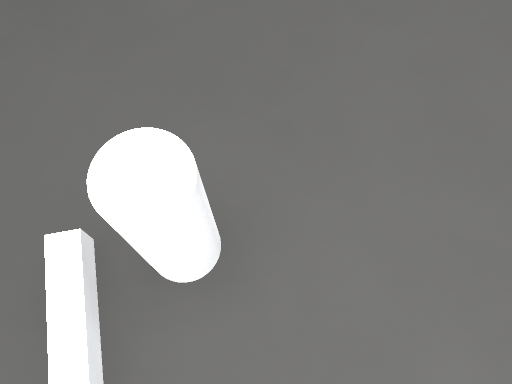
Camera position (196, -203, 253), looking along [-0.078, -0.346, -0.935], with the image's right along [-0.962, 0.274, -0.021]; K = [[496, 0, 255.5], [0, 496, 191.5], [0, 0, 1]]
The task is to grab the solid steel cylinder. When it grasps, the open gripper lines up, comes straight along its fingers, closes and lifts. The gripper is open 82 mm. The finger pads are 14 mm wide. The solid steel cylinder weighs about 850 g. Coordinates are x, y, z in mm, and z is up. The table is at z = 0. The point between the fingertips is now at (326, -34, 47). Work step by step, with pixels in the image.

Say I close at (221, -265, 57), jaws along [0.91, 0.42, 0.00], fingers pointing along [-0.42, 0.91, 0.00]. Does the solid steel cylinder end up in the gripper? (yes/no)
Open fingertips: (84, 307) and (243, 179)
Their height above the table: 57 mm
Way in: clear.
The fingers overlap it by 30 mm from their tips.
Width at the pads: 37 mm
Once gripped, the pads press on it head-on.
Weight: about 850 g
Center of mass: (167, 218)
The pads can hold that.
Answer: yes
